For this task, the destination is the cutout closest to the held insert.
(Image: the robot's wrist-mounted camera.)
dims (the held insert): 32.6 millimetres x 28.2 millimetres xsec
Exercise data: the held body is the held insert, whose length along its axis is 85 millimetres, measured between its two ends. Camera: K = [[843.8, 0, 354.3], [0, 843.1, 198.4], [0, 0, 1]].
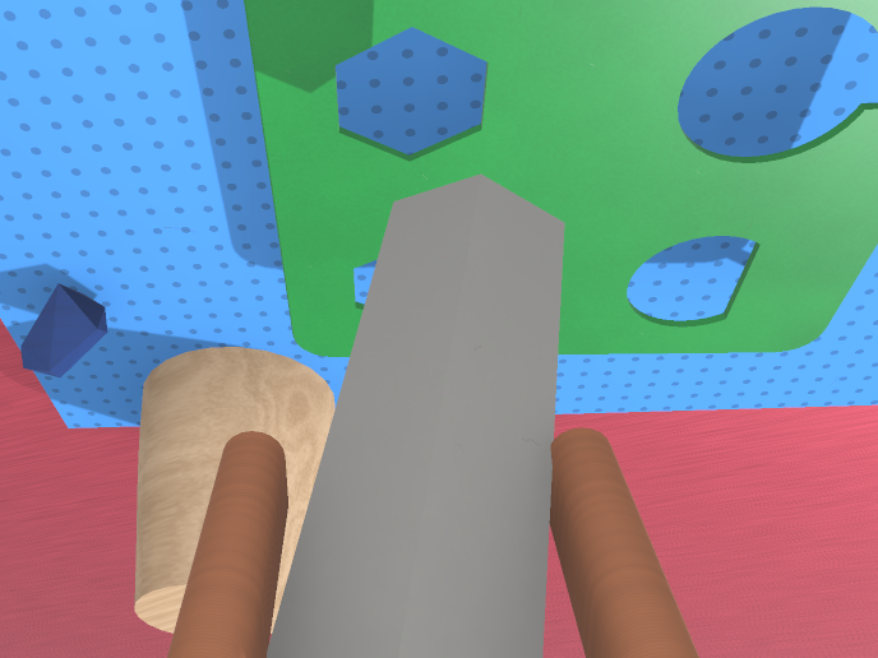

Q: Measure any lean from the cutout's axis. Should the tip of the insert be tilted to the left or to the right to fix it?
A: The tip should be tilted to the left.

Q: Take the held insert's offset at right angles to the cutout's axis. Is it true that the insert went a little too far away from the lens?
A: Yes

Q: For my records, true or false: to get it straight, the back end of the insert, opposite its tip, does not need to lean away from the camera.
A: False

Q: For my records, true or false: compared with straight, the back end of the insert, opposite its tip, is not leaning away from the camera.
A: True

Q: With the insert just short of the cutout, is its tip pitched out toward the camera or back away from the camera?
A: Back away from the camera

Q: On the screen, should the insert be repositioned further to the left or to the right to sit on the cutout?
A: It should be repositioned further to the left.

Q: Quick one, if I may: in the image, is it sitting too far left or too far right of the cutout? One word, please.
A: right
